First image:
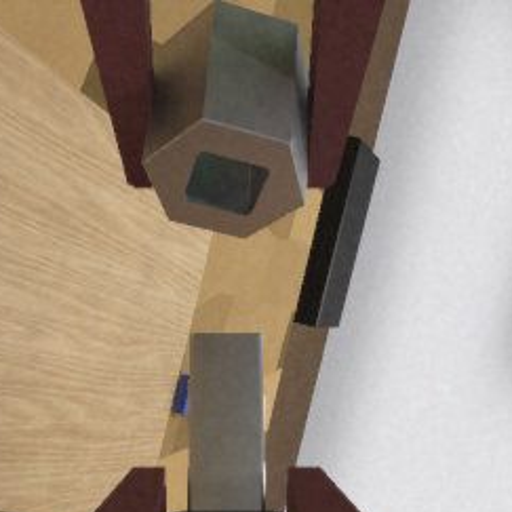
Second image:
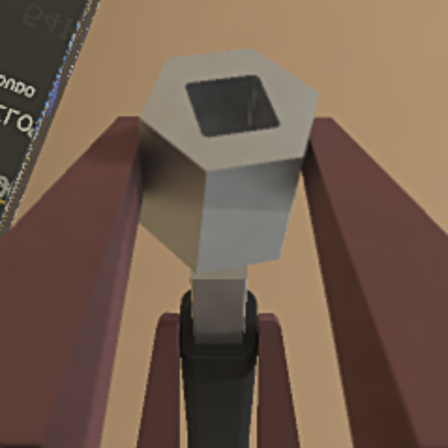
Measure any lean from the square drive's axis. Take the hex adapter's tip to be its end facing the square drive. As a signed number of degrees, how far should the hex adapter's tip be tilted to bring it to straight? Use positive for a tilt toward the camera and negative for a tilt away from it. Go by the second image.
-4°

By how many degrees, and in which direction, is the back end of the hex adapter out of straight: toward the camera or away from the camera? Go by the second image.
4°, away from the camera

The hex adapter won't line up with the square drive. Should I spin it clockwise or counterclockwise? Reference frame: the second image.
Spin it 15° clockwise.

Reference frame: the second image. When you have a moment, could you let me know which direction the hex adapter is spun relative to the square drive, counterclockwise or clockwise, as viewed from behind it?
Counterclockwise

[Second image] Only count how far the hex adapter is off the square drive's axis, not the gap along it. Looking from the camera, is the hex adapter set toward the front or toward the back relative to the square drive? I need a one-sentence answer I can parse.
It is set toward the front.

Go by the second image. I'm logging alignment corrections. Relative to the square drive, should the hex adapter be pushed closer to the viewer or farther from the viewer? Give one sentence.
It should be pushed farther from the viewer.

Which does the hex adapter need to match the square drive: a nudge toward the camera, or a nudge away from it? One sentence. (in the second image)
It needs a nudge away from the camera.

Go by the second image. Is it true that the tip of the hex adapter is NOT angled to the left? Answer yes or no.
no

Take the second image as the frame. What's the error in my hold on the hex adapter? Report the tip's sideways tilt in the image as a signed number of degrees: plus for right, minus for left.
-4°
